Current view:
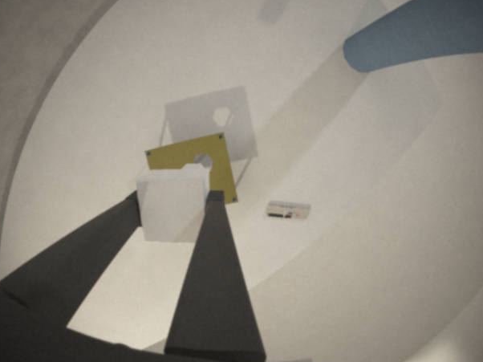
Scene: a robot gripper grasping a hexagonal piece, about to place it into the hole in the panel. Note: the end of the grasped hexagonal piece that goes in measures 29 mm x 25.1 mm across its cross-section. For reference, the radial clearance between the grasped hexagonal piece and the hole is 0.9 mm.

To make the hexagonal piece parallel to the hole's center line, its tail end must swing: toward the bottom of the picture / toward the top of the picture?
Down
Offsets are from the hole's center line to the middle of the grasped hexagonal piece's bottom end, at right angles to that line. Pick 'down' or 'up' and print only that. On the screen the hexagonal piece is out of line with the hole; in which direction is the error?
up
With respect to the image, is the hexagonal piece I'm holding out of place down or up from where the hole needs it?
up
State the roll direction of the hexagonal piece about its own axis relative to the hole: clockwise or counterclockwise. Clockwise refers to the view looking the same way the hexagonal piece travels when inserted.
Clockwise
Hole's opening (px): (202, 163)
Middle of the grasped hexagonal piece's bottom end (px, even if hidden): (194, 175)
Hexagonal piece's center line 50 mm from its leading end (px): (186, 189)
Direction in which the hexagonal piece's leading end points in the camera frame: [-0.05, -0.25, 0.97]
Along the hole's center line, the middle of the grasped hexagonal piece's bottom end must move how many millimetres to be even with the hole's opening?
Can't tell exactly when looking along the axis: about 67 to 99 mm. A side view would help.
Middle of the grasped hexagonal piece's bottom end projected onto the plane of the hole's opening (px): (205, 160)
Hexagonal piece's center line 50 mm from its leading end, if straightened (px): (183, 191)
